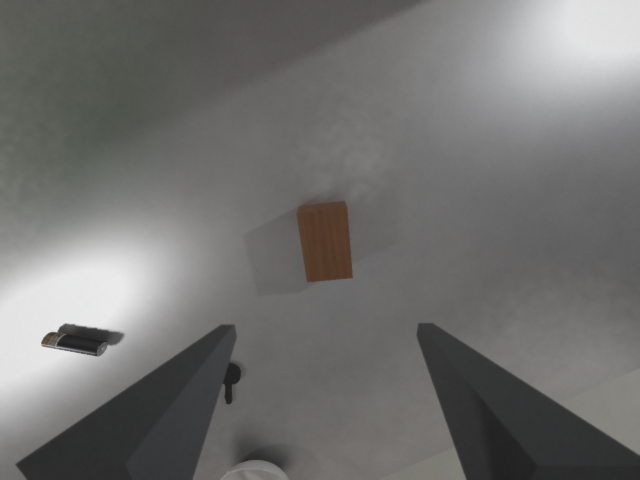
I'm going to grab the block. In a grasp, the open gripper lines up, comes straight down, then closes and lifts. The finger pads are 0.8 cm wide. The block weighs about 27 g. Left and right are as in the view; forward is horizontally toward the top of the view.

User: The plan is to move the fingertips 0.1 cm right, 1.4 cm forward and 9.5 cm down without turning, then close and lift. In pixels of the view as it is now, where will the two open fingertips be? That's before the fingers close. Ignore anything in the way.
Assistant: [275, 227] and [376, 226]

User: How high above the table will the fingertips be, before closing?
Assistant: 1.2 cm

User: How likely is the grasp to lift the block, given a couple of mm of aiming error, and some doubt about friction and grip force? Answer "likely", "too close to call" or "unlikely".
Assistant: likely
